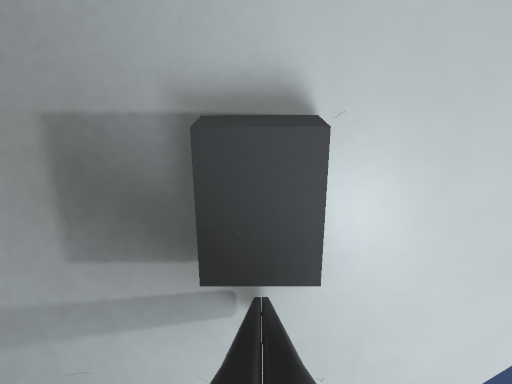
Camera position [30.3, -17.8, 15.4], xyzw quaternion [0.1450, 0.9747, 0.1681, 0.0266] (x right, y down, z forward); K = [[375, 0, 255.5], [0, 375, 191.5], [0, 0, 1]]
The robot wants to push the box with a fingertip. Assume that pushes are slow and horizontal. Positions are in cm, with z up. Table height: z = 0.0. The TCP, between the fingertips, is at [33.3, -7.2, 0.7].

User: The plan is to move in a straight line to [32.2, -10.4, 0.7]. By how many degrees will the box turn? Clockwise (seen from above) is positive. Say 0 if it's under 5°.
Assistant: 0

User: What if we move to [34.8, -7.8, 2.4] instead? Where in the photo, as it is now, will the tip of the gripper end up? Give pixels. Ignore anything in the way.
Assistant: [224, 331]

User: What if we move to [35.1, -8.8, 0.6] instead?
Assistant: [213, 288]

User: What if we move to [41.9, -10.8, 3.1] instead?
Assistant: [30, 326]

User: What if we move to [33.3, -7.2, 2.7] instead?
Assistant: [261, 338]
